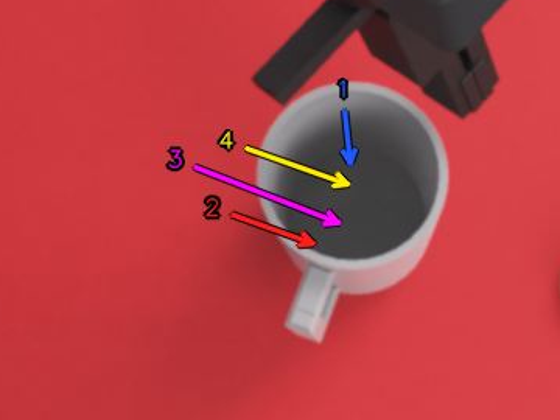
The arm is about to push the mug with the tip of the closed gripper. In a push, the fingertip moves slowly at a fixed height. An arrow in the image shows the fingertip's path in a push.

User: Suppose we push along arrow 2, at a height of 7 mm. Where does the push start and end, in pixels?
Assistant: From (232, 214) to (312, 243)

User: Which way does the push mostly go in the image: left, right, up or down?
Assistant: right

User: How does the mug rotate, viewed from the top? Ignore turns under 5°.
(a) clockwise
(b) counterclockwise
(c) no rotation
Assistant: b
